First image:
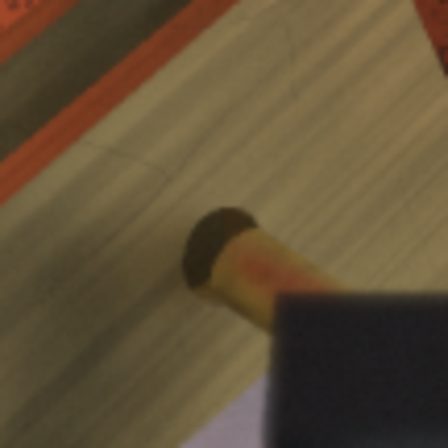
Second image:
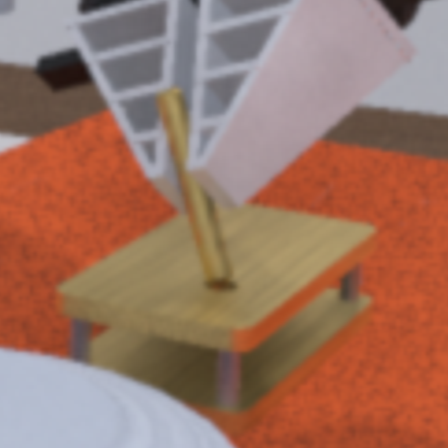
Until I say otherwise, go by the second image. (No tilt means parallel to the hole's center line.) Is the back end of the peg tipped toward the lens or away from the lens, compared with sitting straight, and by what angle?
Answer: Away from the lens, 9.4°
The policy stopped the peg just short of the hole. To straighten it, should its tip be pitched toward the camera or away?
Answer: Its tip should be pitched away from the camera.
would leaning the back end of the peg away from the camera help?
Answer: no
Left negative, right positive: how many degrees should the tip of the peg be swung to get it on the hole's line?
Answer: -18.2°
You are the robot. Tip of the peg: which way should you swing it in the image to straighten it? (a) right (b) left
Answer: b
